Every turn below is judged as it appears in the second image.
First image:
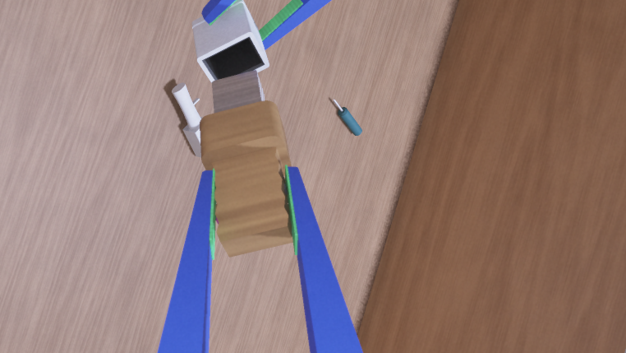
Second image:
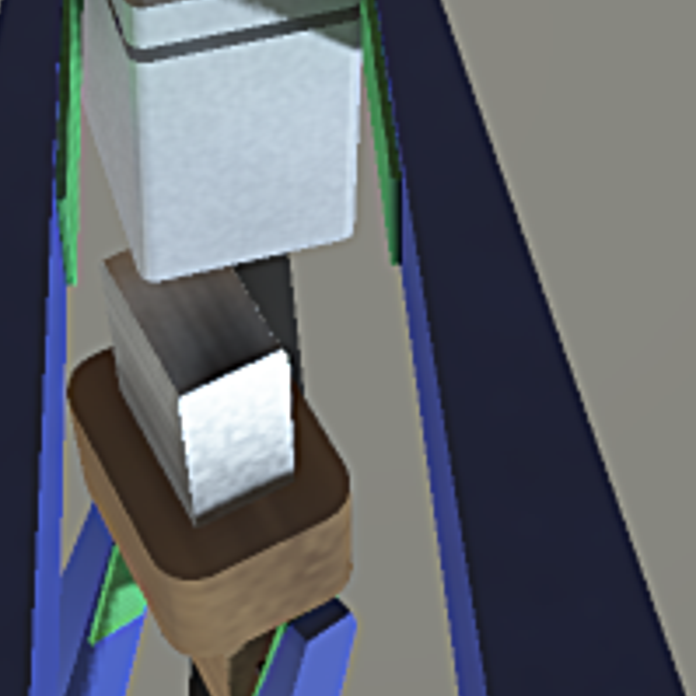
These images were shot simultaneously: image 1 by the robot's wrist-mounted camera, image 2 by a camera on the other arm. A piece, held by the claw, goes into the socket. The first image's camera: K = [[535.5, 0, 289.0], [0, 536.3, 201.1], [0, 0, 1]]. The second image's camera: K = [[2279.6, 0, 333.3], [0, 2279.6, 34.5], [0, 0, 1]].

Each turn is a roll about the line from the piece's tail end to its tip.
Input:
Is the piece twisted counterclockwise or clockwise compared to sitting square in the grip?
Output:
clockwise

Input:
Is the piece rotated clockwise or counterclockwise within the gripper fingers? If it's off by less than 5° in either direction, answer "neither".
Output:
clockwise
